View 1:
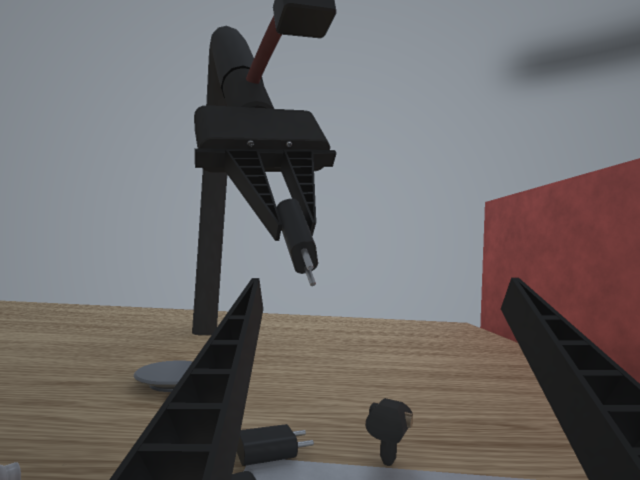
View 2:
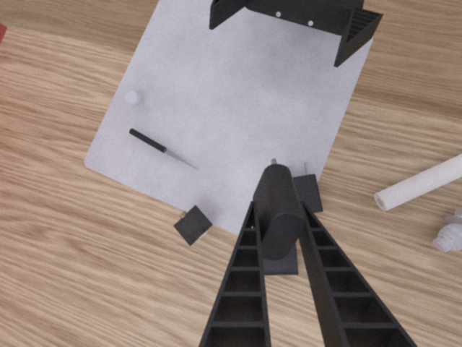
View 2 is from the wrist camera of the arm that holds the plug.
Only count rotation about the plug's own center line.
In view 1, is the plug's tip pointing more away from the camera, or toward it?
toward

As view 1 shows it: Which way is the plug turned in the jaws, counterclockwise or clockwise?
counterclockwise
